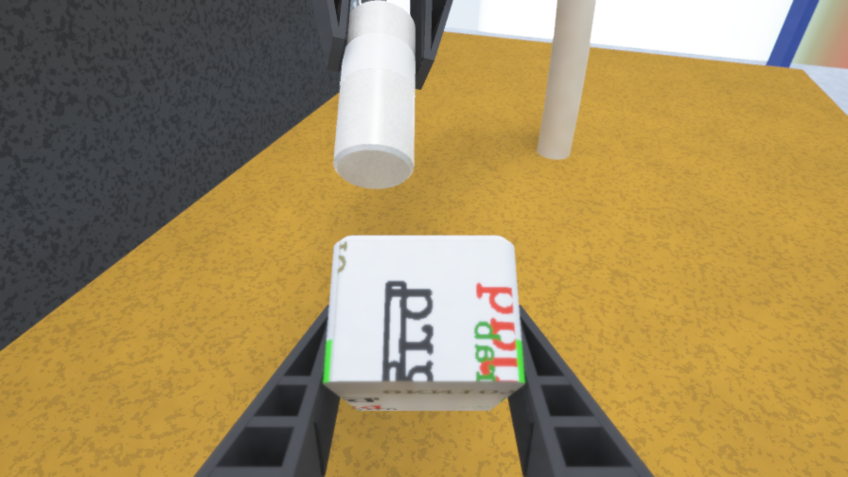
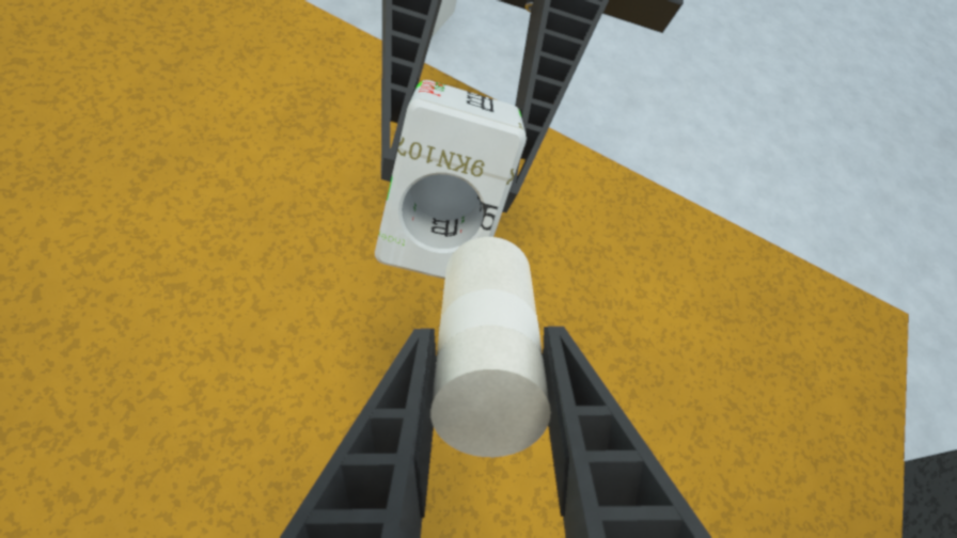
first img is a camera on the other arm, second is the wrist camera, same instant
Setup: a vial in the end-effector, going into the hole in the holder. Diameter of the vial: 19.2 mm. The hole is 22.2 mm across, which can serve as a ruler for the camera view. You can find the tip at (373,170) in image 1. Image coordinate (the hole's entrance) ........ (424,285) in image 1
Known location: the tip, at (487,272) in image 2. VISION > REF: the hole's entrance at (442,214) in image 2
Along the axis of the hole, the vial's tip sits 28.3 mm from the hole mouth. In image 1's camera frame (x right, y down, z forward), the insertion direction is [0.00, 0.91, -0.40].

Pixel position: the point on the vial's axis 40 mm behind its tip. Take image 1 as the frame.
(380,44)

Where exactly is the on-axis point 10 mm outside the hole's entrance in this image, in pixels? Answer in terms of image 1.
(424,243)

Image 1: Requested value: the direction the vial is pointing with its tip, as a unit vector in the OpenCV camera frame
[0.00, 0.91, -0.41]

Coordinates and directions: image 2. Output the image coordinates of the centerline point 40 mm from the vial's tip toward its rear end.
(490,391)

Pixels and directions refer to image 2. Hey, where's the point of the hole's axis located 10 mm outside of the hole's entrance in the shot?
(440,230)

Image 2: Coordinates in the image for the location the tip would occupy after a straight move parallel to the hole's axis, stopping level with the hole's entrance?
(486,220)

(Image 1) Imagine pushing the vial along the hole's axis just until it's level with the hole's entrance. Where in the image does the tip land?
(368,283)

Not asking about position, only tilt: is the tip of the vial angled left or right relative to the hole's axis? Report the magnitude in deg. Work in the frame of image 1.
0°

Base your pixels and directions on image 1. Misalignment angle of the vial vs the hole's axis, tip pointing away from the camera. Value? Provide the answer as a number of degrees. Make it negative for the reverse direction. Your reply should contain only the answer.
-1

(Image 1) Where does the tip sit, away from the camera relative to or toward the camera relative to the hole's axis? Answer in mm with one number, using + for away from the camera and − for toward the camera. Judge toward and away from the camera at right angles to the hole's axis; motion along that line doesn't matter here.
-0.7

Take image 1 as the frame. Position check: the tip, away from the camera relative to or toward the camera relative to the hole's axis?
Toward

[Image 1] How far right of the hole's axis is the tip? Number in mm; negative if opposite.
-12.2

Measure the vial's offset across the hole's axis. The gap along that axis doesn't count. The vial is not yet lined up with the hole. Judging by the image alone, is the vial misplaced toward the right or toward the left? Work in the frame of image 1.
Toward the left

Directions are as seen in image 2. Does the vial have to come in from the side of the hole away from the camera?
Yes
